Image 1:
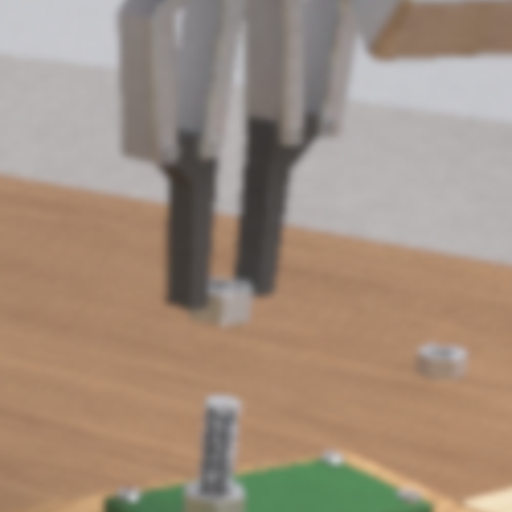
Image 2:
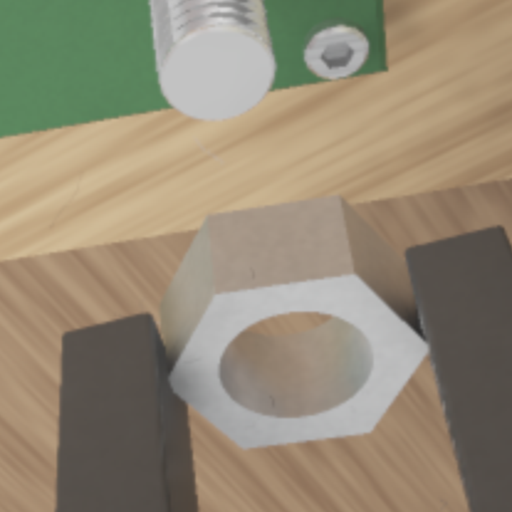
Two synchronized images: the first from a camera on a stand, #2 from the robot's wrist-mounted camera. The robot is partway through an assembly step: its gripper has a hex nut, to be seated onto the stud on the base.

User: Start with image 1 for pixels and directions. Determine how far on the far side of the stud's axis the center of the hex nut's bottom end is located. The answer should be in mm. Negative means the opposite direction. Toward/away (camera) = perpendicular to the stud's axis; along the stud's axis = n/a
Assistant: 0.0
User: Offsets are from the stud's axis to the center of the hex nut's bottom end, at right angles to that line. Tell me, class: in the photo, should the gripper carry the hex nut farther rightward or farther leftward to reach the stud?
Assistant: It should carry it farther rightward.
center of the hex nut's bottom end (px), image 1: (218, 316)
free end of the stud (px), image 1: (222, 401)
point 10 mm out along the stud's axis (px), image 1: (225, 366)
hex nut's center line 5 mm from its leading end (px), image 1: (219, 299)
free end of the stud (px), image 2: (217, 76)
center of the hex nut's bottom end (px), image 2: (283, 283)
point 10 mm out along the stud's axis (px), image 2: (228, 151)
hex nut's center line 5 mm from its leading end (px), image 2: (290, 331)
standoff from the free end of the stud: 23.9 mm
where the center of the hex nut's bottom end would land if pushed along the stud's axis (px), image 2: (250, 89)
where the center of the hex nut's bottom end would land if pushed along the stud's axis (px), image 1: (210, 400)
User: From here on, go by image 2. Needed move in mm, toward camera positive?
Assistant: 2.0 mm
